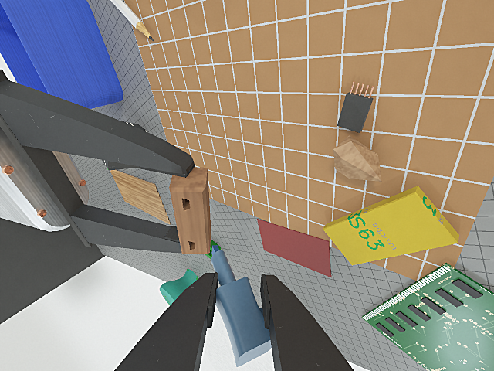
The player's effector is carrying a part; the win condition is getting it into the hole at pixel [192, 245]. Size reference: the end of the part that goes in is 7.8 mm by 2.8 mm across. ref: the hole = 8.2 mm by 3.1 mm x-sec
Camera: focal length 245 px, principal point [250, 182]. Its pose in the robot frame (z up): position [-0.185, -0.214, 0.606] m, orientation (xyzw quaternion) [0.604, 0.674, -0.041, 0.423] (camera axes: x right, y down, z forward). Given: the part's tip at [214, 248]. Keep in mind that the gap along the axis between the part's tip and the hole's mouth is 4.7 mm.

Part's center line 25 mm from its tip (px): [232, 292]
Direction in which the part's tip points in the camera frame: [-0.42, -0.63, 0.66]
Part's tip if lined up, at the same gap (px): [191, 253]
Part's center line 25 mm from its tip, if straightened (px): [212, 296]
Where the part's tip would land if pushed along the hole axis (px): [214, 241]
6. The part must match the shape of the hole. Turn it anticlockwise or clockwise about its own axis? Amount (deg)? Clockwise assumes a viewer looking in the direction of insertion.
Unclear from this view: somewhere between 9° clockwise and 19° anticlockwise. A closer look or another angle would help.
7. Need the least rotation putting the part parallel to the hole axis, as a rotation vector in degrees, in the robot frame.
[20, -5, 0]
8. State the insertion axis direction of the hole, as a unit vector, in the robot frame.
[-0.17, -0.65, -0.74]
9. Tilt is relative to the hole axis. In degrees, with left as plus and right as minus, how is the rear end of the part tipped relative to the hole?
-21°
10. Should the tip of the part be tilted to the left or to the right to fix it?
The tip should be tilted to the right.
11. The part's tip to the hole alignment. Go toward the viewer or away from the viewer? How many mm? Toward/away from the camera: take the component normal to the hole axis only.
Away, 5.2 mm
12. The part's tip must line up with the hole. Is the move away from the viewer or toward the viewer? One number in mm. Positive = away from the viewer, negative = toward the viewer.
+5.2
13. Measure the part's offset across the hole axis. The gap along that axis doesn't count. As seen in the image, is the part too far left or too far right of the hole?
Too far right
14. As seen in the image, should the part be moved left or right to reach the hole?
Left
